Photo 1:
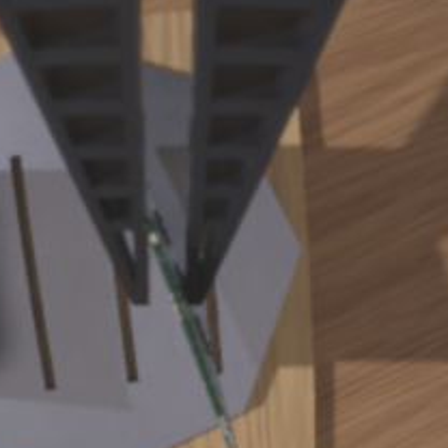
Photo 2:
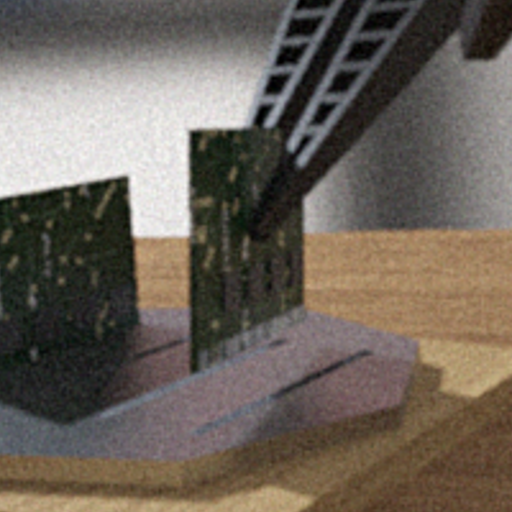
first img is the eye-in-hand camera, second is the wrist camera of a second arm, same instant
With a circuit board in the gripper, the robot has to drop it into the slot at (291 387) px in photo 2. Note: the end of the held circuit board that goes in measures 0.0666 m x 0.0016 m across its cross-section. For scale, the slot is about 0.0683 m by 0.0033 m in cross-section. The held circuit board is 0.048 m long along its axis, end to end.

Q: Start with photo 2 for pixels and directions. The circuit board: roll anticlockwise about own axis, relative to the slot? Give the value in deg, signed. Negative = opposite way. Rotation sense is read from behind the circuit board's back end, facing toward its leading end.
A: 15

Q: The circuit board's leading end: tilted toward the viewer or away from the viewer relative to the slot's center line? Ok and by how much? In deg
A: Toward, 3 degrees

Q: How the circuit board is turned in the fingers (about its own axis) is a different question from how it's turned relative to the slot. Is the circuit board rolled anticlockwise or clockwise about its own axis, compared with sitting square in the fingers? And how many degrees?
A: Anticlockwise, 21 degrees

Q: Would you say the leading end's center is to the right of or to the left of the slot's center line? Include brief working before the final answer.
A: Leading end at [254, 344], slot at [291, 387]
Gap along the axis ≈ 8.7 mm
Pushed straight in, it lands at [257, 382]
Its miss has a component of 33.9 px to the left
Scale that way ≈ 4.56 px/mm
Offset = 33.9 / 4.56 = 7.4 mm
Answer: Left

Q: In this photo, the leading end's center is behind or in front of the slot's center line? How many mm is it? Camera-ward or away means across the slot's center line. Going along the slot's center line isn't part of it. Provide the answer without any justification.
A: Behind, 5.3 mm

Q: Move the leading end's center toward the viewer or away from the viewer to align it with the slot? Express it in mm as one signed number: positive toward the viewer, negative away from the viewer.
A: 5.3

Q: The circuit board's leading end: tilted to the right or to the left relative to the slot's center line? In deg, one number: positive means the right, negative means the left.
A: -3
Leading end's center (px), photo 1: [174, 266]
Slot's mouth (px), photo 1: [207, 257]
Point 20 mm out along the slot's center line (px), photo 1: [211, 271]
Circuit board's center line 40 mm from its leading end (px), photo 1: [174, 288]
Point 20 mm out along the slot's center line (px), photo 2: [285, 296]
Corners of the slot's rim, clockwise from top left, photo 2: [186, 433], [363, 349], [375, 350], [200, 436]
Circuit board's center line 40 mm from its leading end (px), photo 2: [252, 163]
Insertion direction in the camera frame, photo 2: [0.07, 1.00, 0.07]
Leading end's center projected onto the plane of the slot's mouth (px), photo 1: [174, 260]

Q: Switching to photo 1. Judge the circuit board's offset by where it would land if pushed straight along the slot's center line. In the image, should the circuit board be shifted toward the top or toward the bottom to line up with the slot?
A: Toward the top

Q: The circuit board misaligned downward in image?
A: Yes
